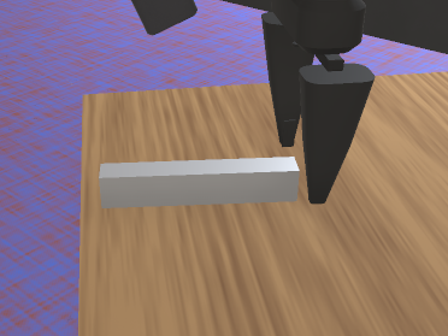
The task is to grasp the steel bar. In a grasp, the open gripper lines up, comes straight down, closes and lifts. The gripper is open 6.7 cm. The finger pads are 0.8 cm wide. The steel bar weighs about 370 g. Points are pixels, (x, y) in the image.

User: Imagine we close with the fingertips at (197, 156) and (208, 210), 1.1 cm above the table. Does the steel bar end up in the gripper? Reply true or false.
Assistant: true
